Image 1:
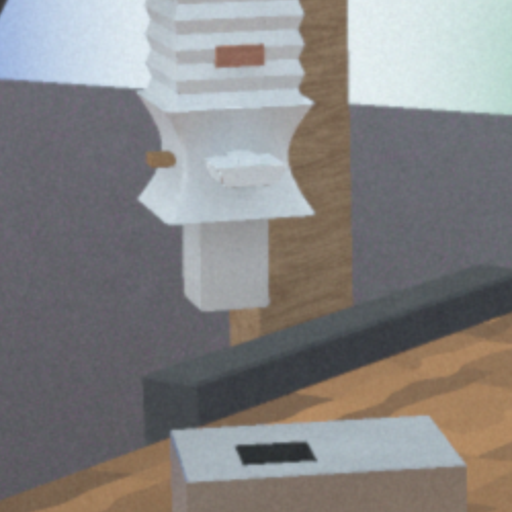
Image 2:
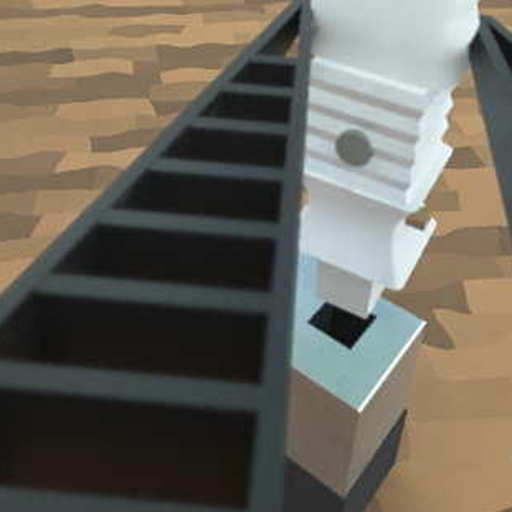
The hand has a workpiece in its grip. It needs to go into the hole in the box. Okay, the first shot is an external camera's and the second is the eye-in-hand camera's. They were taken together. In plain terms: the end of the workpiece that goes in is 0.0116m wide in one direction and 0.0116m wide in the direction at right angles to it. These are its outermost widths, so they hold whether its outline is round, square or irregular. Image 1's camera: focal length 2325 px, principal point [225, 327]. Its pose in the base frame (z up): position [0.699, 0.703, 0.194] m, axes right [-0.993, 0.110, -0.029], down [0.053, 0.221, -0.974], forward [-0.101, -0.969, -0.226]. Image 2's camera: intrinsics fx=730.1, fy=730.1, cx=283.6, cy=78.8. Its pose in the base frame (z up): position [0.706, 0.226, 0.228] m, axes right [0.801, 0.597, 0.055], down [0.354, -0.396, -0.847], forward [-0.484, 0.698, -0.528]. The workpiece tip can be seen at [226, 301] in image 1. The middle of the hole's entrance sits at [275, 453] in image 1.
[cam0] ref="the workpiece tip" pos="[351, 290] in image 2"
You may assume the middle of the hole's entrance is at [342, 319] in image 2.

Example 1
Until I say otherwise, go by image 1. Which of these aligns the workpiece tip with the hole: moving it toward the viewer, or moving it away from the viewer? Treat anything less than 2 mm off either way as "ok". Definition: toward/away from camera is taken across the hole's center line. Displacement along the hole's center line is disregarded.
Toward

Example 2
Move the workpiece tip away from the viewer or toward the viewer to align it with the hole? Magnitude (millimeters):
Toward, 10 mm

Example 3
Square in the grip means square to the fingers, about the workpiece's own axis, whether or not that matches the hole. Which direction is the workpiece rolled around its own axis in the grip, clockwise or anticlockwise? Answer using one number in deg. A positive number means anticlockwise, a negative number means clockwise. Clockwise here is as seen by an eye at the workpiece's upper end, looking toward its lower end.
-24

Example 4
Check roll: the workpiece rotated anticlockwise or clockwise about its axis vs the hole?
Anticlockwise

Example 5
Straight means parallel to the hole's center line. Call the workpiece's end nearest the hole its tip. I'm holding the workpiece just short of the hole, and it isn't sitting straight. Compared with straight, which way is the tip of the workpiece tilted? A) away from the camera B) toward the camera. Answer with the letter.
A

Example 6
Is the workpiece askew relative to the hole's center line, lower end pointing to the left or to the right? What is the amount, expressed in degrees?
Left, 1 degree

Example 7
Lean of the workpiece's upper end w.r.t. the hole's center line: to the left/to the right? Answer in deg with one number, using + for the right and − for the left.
1

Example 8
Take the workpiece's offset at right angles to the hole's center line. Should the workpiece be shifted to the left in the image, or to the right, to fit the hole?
It should be shifted to the right.

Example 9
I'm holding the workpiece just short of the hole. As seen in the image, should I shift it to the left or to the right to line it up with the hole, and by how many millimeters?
To the right, 8 mm

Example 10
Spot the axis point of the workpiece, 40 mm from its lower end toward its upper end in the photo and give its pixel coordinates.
[223, 64]

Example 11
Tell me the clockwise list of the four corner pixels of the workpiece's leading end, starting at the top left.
[186, 296], [248, 291], [266, 306], [202, 311]

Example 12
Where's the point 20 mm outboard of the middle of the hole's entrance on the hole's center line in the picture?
[272, 335]

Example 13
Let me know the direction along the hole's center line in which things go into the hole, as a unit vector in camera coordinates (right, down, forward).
[0.03, 0.97, 0.23]

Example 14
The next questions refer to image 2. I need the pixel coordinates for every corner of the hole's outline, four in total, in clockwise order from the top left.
[334, 291], [377, 316], [350, 350], [306, 322]

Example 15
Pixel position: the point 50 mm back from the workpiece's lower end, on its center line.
[382, 84]

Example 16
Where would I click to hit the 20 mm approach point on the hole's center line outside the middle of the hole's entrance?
[350, 260]

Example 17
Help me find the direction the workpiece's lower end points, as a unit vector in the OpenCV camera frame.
[-0.07, 0.87, 0.50]

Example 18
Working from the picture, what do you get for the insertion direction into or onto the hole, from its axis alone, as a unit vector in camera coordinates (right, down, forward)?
[-0.06, 0.85, 0.53]

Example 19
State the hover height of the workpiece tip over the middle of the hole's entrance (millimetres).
24 mm

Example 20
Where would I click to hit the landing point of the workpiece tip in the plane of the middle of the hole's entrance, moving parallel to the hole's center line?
[340, 363]

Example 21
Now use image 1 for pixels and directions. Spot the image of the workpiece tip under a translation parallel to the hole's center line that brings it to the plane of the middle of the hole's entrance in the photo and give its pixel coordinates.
[230, 438]
